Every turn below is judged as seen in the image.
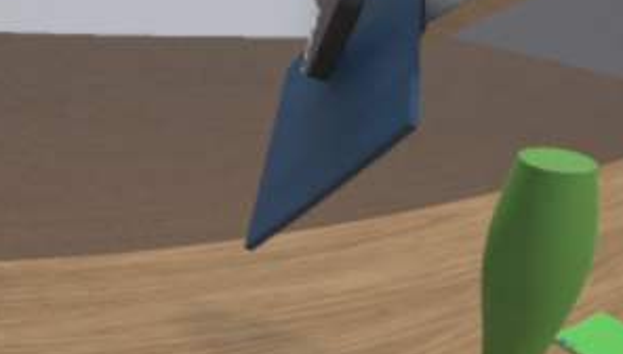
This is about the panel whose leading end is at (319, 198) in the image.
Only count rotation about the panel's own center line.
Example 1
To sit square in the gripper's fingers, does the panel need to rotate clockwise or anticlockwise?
anticlockwise

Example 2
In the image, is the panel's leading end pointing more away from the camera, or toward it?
toward

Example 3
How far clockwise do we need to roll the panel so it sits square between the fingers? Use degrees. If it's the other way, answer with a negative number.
-17
